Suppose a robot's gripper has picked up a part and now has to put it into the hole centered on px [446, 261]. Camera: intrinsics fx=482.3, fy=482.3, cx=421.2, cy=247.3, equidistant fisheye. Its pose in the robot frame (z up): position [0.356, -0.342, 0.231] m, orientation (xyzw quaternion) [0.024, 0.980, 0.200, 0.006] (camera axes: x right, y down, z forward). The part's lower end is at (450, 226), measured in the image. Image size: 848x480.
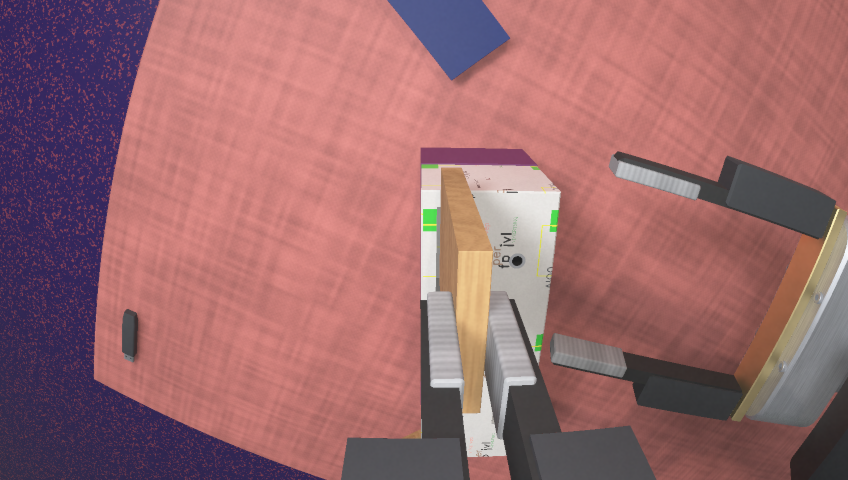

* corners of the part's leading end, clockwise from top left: (441, 167), (461, 167), (458, 280), (439, 280)
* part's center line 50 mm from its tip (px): (462, 295)
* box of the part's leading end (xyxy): [439, 167, 461, 280]
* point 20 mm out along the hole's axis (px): (448, 285)
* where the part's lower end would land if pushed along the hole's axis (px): (449, 219)

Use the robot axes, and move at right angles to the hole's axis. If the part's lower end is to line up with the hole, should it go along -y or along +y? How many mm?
+y, 16.3 mm

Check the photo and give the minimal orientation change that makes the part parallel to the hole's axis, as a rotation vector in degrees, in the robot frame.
[0, 1, 0]

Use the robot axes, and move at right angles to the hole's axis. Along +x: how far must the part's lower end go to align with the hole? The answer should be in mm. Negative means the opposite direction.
1.5

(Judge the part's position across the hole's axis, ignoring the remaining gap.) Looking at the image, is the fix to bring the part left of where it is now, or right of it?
The fix is to bring it left.

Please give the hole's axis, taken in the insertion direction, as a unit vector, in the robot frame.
[0.00, 0.00, -1.00]

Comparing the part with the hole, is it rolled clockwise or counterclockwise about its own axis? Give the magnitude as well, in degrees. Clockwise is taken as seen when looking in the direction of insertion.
0°

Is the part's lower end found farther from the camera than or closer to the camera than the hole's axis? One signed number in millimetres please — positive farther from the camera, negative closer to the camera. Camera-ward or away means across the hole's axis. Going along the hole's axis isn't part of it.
-16.2

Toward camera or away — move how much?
16.2 mm away from the camera.
